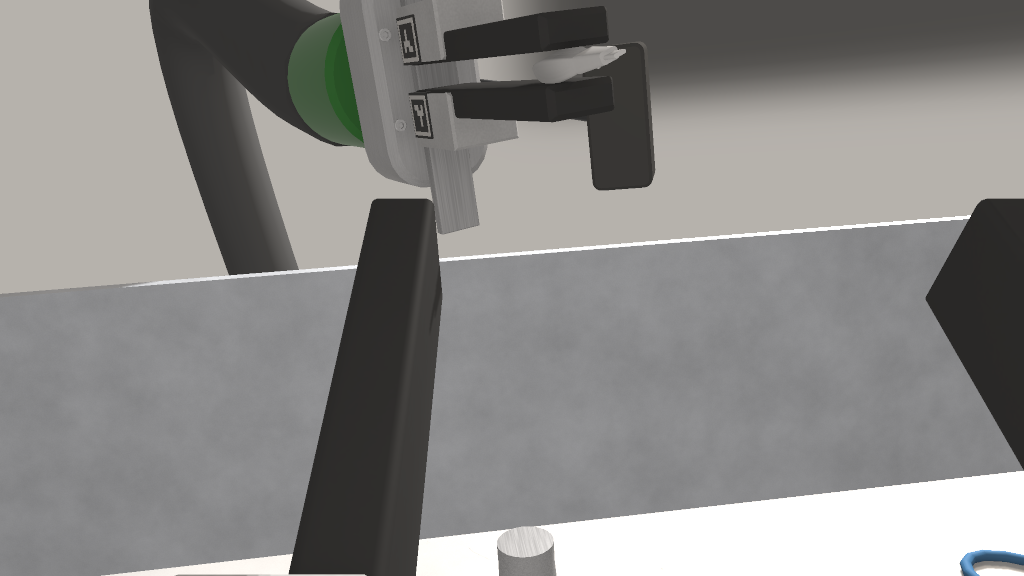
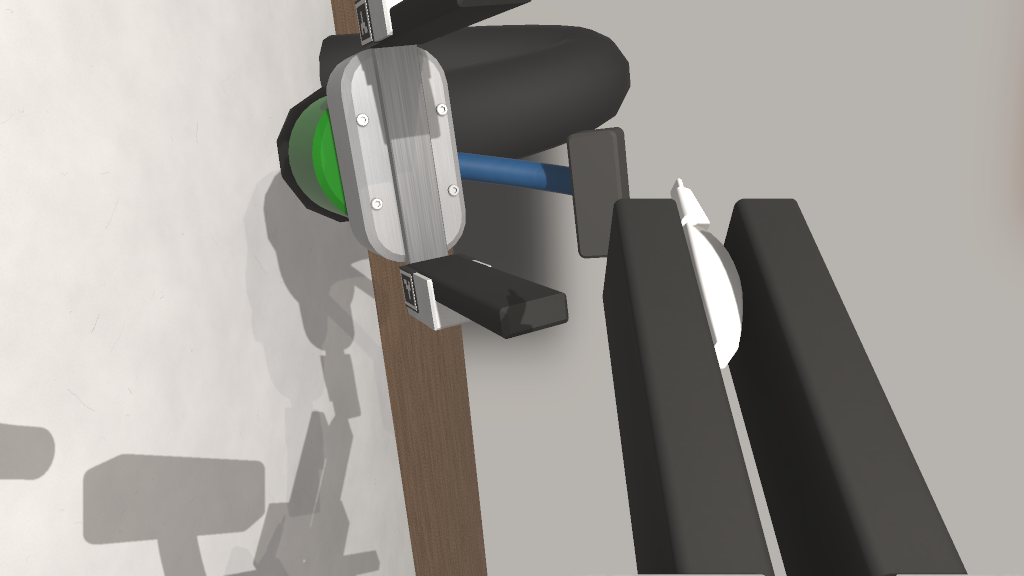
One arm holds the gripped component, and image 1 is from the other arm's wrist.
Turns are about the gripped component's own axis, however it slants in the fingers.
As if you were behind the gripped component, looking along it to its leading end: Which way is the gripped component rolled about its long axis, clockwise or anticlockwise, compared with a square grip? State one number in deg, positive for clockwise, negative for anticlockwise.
18

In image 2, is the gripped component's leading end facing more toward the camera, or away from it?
away
